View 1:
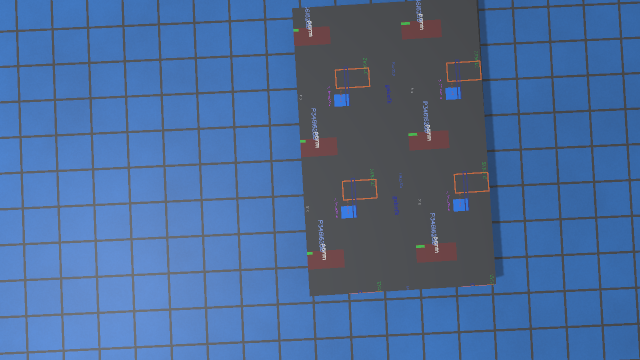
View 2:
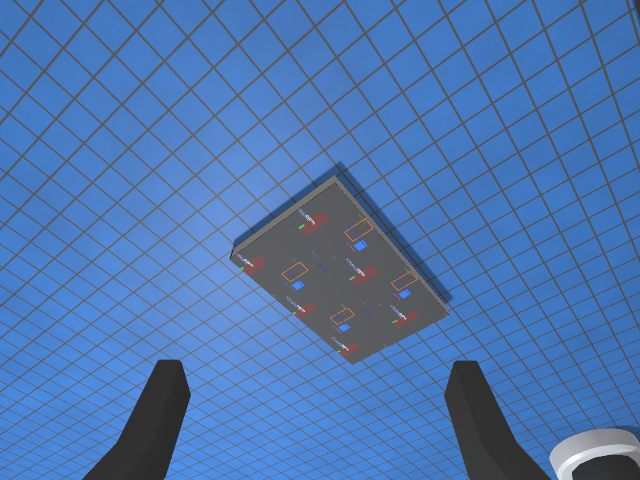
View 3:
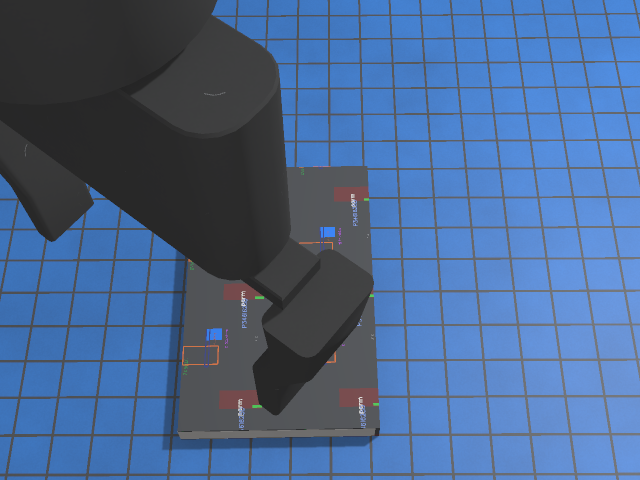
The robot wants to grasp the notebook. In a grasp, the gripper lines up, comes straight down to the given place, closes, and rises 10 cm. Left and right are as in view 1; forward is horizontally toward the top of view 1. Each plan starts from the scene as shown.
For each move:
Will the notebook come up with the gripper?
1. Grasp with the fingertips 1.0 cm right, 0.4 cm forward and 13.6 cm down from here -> No.
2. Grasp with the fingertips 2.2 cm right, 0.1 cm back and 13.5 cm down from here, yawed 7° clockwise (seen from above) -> No.
